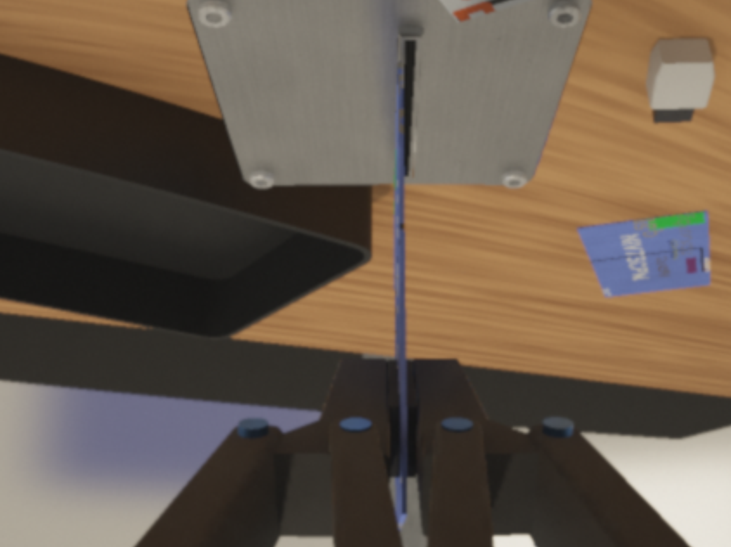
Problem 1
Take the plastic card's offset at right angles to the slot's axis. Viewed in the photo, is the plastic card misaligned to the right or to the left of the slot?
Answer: Left

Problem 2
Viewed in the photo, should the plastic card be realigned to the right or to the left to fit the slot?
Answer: Right

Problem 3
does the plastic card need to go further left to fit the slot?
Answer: no

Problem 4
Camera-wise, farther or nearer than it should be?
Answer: Farther

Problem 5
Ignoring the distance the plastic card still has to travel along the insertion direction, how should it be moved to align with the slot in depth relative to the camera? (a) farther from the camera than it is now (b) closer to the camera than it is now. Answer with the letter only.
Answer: b

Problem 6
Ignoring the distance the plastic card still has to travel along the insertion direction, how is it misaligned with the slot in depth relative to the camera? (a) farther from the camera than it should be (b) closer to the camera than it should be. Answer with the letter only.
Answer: a
